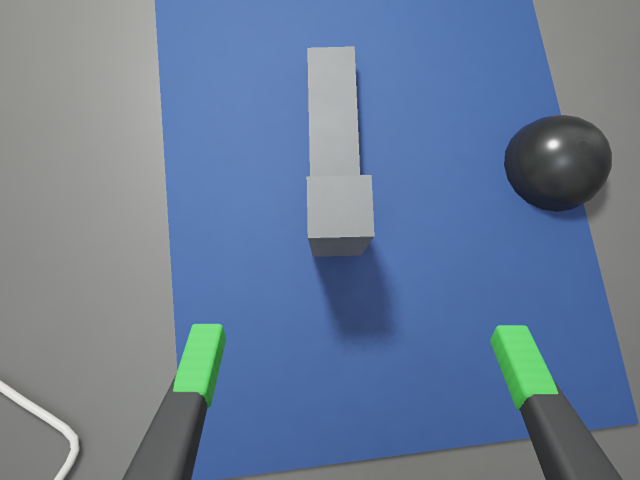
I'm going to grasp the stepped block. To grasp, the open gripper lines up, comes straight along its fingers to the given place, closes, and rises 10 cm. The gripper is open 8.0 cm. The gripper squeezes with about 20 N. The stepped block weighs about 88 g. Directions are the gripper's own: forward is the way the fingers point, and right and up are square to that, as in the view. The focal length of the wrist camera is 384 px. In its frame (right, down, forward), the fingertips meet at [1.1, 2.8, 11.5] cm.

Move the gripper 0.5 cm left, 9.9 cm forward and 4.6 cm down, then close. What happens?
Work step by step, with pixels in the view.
Open fingertips: [264, 238] and [403, 238]
Their height above the table: 1.1 cm
Way in: clear.
The fingers overlap it by 1.4 cm from their tips.
Width at the pads: 2.8 cm
Once gripped, the pads press on it head-on.
Weight: about 88 g
Center of mass: [335, 174]
The pads can hold that.
Answer: It's held firmly, and lifts cleanly.

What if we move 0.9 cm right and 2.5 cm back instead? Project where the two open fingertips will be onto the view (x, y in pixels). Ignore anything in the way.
[241, 415] and [562, 418]

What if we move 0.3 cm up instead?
[223, 325] and [495, 326]
